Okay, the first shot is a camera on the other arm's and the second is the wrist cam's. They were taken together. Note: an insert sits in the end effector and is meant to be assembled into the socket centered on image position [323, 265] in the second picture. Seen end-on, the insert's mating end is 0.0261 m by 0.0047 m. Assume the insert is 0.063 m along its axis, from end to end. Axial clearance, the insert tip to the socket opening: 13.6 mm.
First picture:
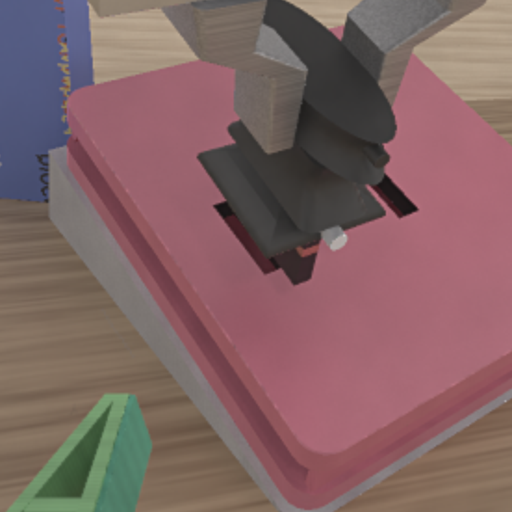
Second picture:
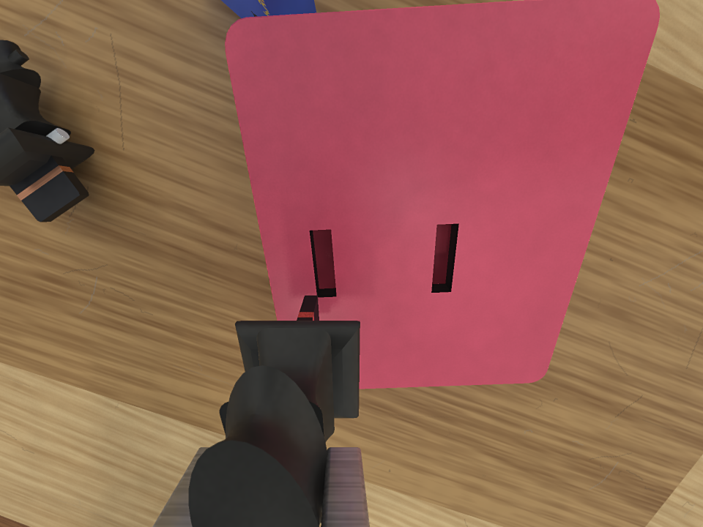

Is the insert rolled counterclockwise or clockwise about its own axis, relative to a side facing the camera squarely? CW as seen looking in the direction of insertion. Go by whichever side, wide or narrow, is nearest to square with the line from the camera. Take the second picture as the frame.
counterclockwise

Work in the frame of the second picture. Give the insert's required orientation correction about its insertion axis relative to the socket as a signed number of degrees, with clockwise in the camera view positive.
-3°

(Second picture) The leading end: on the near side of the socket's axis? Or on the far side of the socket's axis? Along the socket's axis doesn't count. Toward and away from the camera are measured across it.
far side

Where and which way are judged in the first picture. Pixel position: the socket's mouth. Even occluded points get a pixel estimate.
(250, 234)

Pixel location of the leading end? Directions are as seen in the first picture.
(278, 250)

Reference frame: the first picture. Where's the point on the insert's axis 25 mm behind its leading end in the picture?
(291, 183)

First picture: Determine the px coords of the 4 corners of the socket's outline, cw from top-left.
(212, 205), (237, 196), (290, 264), (264, 275)

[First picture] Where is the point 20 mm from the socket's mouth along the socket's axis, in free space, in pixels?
(259, 184)

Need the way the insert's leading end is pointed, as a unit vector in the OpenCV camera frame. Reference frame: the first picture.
[-0.24, 0.77, 0.59]

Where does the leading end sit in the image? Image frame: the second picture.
(313, 323)

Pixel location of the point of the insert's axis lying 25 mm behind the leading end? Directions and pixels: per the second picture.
(302, 374)

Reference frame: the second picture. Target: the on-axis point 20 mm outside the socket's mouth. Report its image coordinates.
(317, 289)

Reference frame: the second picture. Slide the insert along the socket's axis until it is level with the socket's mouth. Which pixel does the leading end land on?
(317, 304)

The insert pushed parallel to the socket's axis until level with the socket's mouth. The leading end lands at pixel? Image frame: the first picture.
(271, 283)

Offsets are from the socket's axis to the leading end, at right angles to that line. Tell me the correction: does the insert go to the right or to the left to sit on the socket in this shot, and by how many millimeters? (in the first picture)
To the left, 8.3 millimeters

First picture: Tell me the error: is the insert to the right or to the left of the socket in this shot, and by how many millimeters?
To the right, 8.3 millimeters
